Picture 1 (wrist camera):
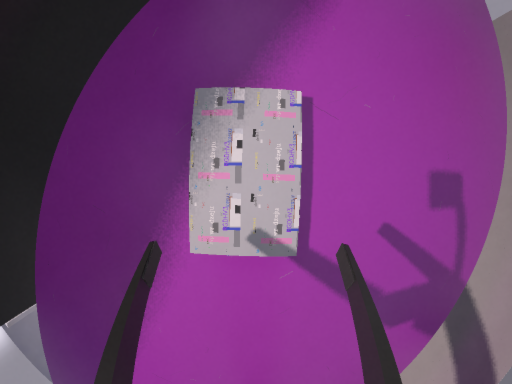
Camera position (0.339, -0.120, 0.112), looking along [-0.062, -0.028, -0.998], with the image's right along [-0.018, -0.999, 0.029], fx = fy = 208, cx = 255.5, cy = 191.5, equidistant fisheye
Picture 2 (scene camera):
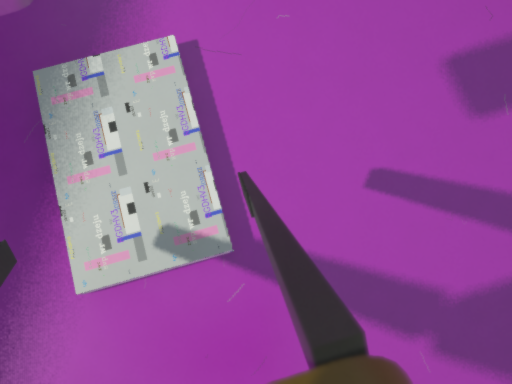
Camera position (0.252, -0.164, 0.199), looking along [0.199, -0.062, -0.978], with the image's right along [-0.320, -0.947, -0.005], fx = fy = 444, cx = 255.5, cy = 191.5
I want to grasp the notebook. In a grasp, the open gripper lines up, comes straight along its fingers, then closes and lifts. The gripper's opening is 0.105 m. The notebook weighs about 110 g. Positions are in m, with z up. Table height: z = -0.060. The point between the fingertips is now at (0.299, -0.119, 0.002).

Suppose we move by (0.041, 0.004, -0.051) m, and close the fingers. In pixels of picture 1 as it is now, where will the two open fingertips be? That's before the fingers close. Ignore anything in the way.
(177, 176) and (309, 178)

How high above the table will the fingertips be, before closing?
0.011 m

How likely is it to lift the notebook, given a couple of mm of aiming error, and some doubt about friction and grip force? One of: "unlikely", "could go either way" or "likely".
likely

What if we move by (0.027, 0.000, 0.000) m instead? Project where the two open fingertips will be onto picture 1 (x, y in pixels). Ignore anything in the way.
(155, 200) and (340, 203)
